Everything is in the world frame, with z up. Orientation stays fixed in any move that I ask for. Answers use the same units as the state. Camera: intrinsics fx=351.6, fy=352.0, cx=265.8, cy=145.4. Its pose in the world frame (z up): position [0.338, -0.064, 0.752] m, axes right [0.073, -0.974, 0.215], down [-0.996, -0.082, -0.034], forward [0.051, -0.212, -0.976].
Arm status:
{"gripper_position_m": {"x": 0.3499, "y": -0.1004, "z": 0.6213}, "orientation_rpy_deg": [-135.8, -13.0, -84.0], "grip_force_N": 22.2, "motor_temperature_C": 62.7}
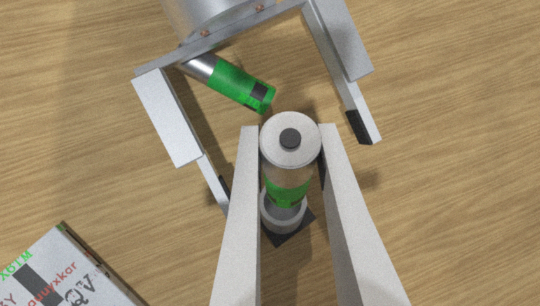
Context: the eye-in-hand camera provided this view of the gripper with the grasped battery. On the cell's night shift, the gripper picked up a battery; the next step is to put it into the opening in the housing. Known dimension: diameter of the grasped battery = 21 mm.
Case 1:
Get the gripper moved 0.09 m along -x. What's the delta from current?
{"x": -0.0900, "y": 0.0000, "z": 0.0000}
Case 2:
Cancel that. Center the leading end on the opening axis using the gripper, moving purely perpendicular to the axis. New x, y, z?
{"x": 0.3507, "y": -0.0992, "z": 0.6207}
